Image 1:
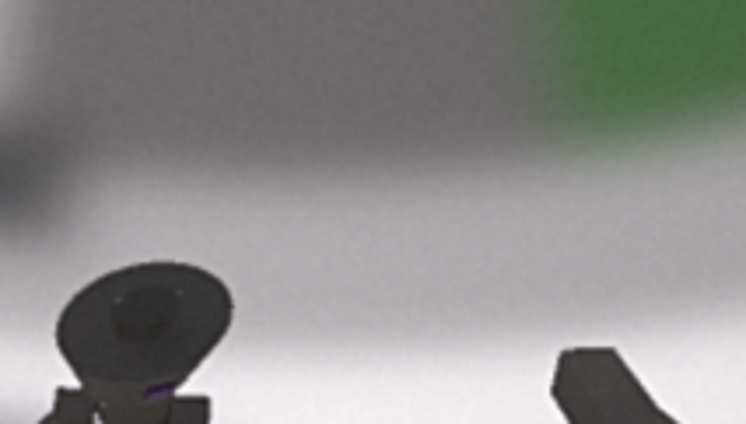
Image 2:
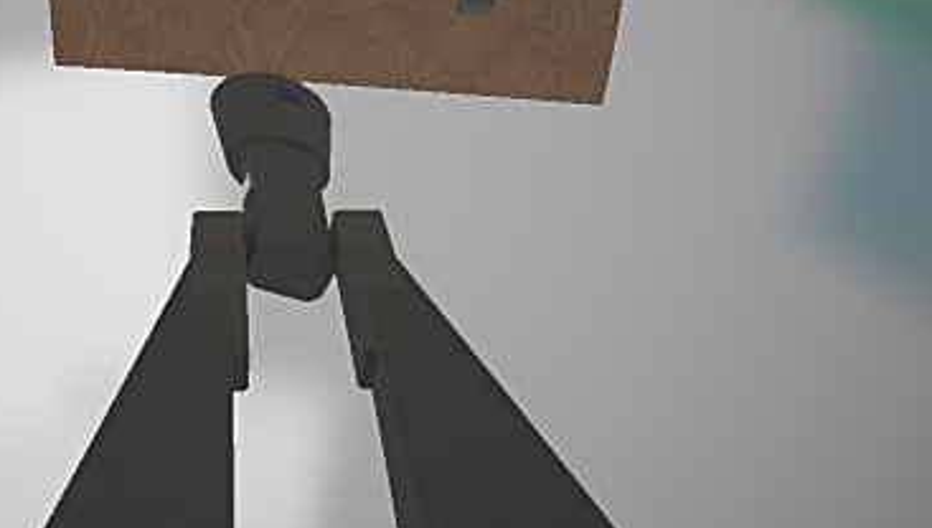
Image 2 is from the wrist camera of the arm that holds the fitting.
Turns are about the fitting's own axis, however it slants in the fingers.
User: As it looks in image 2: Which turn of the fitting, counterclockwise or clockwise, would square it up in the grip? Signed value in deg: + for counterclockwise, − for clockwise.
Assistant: +20.4

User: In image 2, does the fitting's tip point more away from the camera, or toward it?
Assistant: Away

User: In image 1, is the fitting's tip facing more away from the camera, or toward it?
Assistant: Toward
